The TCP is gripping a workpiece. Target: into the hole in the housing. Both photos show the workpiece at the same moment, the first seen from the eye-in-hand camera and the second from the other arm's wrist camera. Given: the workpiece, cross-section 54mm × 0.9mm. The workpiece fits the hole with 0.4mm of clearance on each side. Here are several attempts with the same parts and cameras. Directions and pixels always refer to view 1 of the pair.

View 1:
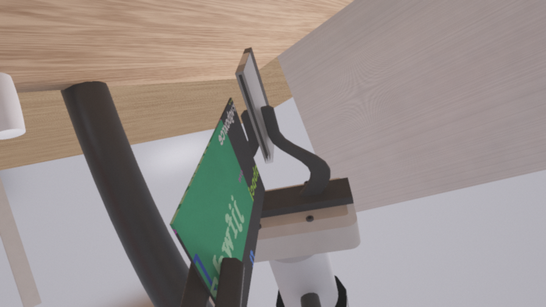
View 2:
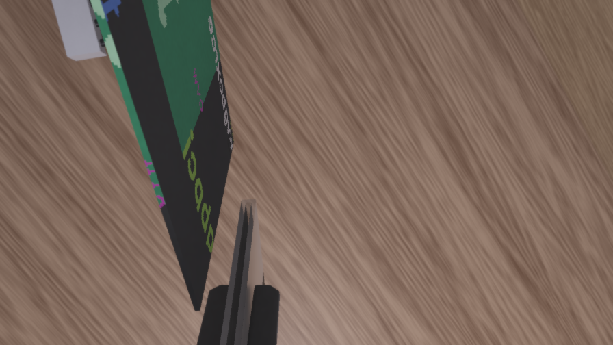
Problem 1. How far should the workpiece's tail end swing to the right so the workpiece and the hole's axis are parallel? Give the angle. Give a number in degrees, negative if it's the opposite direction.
2
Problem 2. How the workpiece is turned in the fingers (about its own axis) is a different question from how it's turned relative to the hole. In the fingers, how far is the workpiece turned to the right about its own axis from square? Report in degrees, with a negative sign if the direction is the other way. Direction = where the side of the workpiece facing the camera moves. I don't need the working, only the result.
-17
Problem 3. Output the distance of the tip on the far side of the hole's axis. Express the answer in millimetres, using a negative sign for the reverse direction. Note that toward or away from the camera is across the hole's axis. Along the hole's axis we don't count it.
2.3
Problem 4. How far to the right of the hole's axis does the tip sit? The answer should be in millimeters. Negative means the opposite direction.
-0.9
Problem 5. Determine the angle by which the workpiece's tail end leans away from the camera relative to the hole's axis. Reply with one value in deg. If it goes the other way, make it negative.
0

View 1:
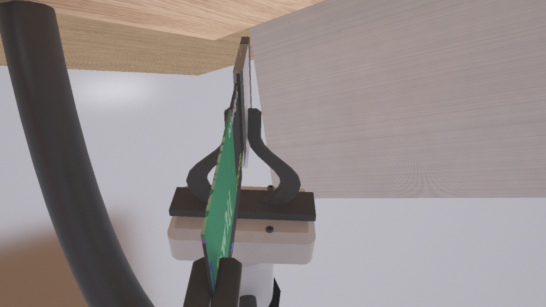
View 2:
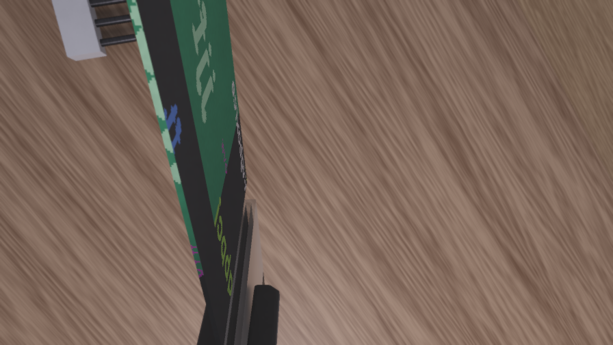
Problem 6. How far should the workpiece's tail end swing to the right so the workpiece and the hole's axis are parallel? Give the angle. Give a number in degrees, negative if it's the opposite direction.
0
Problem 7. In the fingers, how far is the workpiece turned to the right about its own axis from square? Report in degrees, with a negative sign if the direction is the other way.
0
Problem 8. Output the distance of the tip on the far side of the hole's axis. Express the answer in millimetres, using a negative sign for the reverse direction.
0.0
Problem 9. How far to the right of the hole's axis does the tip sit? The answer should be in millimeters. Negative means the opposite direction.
0.0
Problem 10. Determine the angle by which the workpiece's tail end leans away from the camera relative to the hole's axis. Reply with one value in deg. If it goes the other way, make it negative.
0

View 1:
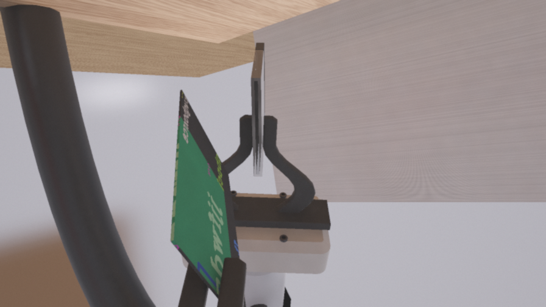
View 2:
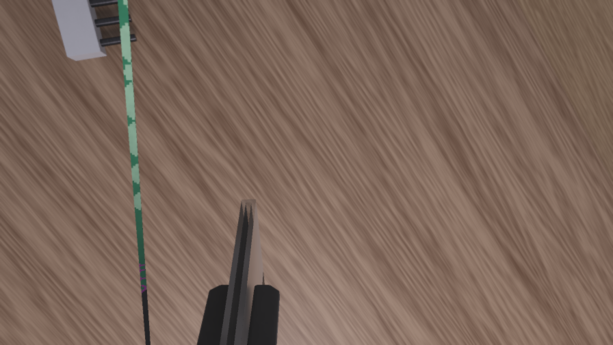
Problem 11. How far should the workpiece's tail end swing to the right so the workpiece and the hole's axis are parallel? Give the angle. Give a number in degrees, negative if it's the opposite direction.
-11
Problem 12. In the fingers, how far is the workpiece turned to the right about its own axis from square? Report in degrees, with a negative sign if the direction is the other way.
-19
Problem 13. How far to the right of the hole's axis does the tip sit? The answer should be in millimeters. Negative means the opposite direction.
-23.7
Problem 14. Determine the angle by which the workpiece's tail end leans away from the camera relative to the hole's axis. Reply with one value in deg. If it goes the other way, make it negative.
-3

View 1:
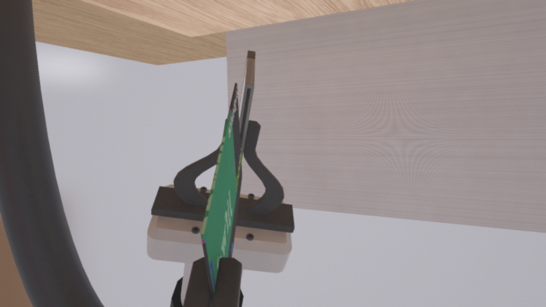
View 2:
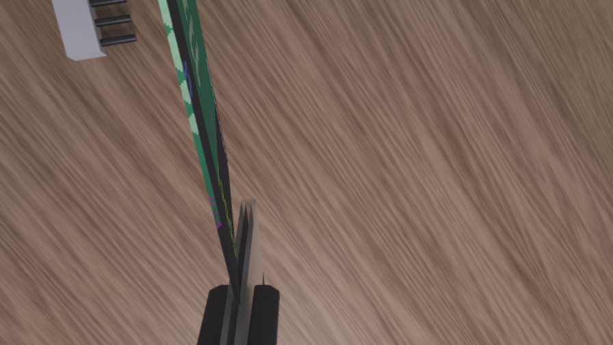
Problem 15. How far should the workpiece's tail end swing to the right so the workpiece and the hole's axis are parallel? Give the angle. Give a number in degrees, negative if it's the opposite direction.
2
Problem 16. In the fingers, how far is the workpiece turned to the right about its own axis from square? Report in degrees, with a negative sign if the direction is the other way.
0
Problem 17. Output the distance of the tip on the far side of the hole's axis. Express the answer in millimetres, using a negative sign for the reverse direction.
-8.3
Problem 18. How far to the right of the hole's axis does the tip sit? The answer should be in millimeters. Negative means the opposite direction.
-1.3
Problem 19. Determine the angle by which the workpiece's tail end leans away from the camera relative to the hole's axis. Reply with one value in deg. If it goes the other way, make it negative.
1

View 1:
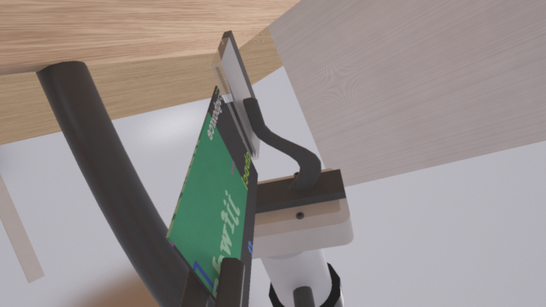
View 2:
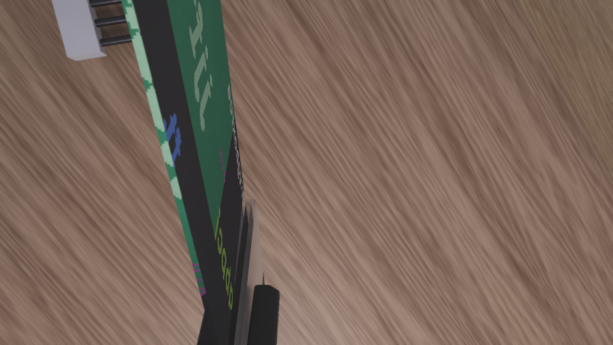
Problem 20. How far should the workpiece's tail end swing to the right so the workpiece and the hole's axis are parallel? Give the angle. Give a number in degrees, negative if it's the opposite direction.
0
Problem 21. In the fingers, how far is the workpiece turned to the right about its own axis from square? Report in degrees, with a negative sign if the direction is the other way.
-19
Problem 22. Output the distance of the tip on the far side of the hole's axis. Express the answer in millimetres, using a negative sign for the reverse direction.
3.6
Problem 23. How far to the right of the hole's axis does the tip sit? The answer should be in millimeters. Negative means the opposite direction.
2.3
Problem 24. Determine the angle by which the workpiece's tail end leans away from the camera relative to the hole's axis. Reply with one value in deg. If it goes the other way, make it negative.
0
